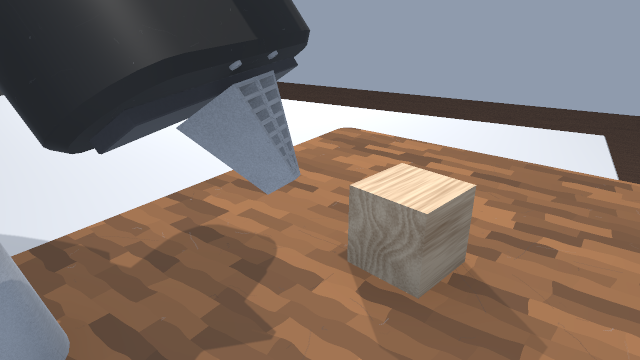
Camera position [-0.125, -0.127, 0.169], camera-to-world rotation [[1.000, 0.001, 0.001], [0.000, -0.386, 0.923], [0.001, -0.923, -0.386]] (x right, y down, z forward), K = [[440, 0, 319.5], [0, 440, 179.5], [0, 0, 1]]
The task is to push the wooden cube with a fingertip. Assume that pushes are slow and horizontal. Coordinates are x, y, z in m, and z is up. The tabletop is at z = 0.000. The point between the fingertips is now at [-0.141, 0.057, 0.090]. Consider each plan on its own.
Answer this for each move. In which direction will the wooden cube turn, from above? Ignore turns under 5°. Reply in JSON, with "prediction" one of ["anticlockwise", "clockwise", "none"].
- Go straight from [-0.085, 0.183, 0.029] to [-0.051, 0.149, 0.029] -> {"prediction": "clockwise"}
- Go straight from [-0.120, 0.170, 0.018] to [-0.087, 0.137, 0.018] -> {"prediction": "anticlockwise"}
